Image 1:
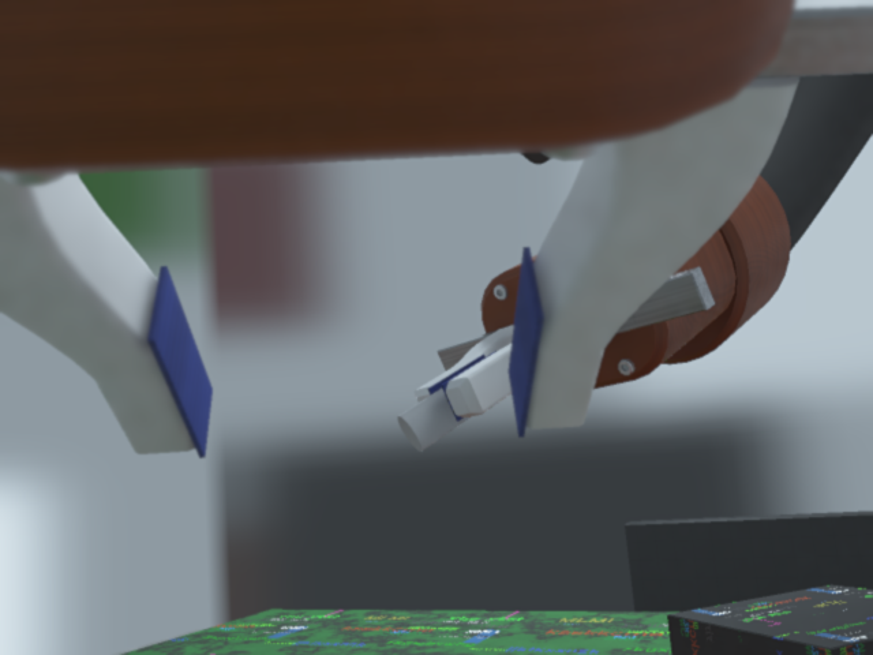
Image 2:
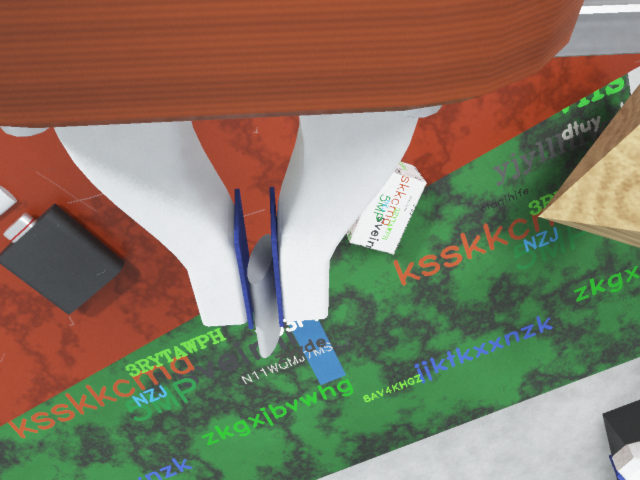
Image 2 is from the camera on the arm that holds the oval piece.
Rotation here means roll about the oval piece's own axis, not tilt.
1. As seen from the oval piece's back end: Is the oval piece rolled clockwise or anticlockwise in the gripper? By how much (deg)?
clockwise, 15°
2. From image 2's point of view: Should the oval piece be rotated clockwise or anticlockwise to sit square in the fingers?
anticlockwise
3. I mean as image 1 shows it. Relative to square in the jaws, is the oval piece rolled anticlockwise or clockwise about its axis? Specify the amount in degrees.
anticlockwise, 15°
